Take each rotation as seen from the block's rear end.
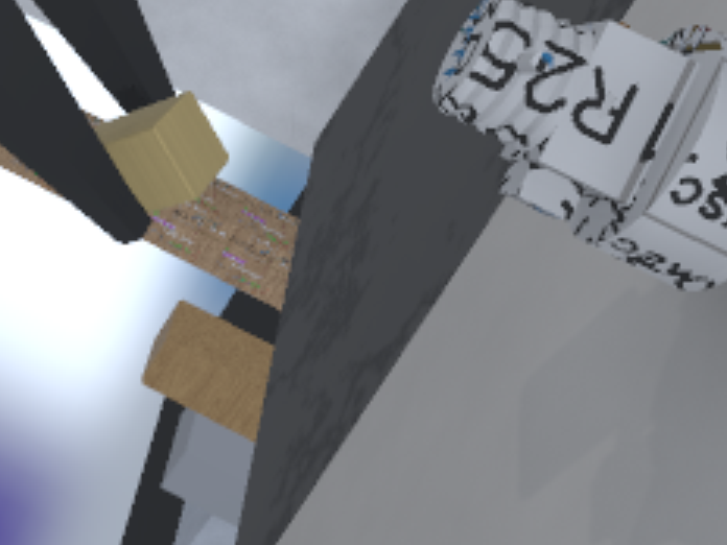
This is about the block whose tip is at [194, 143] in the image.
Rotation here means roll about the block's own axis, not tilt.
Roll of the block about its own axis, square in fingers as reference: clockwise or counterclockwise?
counterclockwise
